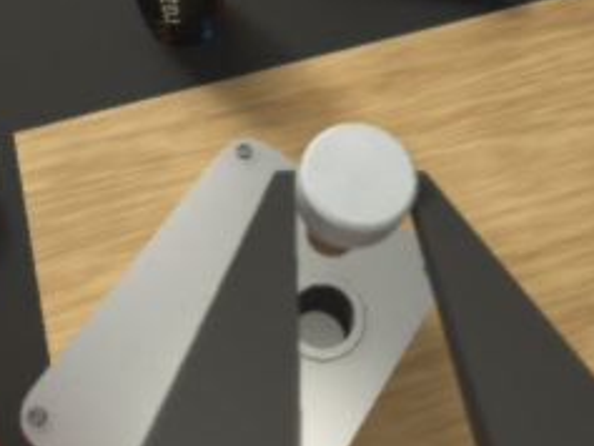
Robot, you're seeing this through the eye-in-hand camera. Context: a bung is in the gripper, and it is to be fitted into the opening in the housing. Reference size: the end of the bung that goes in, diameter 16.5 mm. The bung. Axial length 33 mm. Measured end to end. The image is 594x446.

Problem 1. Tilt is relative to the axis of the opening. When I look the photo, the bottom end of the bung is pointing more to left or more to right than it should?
left

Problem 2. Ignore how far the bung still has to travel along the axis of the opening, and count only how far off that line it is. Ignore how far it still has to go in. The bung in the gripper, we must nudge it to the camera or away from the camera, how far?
To the camera, 15.1 mm.

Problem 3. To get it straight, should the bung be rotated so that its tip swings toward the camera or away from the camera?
Away from the camera

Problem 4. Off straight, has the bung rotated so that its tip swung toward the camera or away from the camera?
Toward the camera

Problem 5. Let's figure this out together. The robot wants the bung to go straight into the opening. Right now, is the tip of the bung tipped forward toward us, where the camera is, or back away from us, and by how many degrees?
Forward toward us, 2 degrees.
